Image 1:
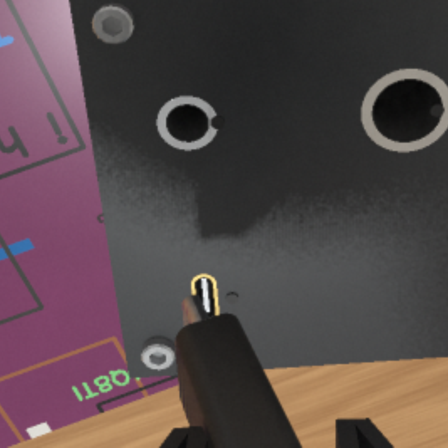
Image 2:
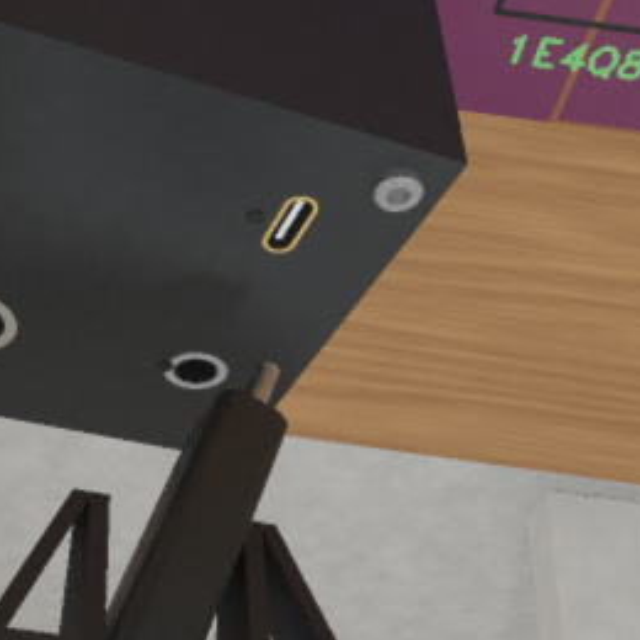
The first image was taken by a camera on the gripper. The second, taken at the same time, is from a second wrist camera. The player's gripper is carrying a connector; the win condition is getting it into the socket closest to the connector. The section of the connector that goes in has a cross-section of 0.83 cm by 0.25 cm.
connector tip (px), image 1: (192, 318)
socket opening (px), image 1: (205, 299)
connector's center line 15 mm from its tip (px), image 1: (228, 406)
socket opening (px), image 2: (289, 225)
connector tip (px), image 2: (258, 380)
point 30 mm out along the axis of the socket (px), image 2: (302, 457)
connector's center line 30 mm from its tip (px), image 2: (160, 610)
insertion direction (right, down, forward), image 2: [-0.01, -0.82, 0.58]
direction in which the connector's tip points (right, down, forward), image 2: [0.32, -0.70, 0.64]
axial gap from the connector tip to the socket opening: 14.9 mm
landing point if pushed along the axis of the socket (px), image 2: (255, 278)
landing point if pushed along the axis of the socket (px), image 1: (200, 246)
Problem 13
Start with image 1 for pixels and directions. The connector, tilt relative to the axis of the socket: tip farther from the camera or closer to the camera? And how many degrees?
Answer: farther, 4 degrees
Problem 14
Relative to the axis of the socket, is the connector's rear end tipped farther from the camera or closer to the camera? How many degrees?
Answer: closer, 4 degrees
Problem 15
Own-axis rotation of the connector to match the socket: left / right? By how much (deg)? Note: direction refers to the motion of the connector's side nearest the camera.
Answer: left, 1 degree
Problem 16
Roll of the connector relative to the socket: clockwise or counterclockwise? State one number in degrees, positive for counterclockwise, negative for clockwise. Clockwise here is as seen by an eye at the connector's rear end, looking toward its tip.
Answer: -1
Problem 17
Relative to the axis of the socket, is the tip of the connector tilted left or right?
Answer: left
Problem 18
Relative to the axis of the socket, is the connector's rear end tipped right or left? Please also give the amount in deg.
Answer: right, 20 degrees
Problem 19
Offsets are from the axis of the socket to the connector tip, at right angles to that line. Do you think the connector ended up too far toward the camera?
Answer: Yes
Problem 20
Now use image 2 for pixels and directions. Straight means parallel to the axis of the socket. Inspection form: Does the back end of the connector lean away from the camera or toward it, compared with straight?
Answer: The back end leans 9° toward the camera.
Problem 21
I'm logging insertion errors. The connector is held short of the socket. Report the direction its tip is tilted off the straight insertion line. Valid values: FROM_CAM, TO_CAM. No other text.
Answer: FROM_CAM
